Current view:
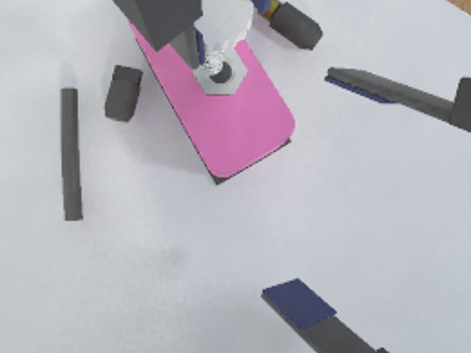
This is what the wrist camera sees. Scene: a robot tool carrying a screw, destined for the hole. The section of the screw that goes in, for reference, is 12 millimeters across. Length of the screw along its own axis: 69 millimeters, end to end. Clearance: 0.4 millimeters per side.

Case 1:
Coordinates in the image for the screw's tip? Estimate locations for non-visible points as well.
[211, 64]
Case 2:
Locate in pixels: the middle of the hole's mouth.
[220, 70]
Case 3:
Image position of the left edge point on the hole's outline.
[207, 71]
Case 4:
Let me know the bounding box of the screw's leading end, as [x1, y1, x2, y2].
[200, 53, 222, 75]
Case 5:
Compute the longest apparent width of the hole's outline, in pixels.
24 px
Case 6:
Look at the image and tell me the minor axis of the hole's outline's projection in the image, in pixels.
23 px
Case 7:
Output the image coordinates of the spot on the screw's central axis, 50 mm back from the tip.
[212, 27]
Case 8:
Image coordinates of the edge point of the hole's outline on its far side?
[219, 59]
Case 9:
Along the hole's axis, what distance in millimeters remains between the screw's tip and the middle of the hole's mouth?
Hard to tell from this far: about 2 to 25 mm. A closer look would help.
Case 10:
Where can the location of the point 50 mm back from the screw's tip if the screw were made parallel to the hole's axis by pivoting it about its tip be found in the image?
[207, 25]
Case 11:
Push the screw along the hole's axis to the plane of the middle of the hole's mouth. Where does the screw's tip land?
[211, 68]
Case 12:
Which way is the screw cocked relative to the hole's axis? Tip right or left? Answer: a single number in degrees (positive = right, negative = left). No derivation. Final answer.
-2
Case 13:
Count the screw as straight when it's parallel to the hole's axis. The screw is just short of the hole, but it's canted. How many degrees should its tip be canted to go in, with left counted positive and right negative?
-2°
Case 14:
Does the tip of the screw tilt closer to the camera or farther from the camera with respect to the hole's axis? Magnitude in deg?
Farther, 1 degree
